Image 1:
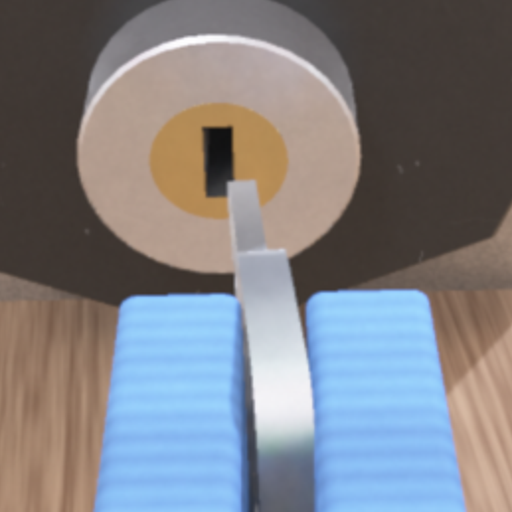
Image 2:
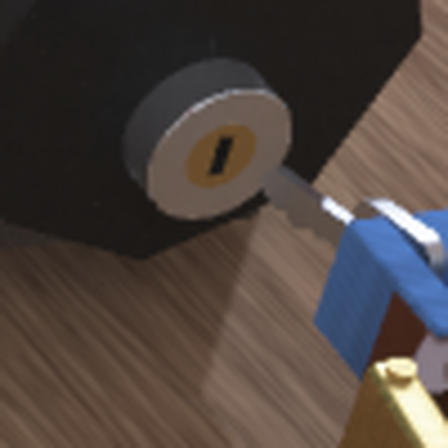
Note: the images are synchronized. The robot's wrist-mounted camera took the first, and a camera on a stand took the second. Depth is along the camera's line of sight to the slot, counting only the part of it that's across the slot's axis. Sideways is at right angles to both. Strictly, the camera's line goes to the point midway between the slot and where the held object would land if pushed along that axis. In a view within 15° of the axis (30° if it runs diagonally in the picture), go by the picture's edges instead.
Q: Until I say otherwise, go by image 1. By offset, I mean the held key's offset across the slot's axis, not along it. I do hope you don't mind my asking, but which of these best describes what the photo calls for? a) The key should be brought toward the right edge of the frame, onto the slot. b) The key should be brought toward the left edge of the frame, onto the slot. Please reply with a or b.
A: b
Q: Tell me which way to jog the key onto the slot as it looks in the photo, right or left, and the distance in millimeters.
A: Left, 2.2 millimeters
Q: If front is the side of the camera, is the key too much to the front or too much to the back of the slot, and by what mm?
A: Too much to the front, 2.4 mm.
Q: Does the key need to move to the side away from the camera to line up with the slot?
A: Yes
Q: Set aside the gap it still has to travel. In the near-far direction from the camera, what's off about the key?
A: It's too near the camera.
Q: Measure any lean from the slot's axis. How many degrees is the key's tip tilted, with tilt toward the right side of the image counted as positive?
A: -4°
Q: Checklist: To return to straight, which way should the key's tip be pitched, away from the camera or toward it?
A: The tip should be pitched 9° toward the camera.
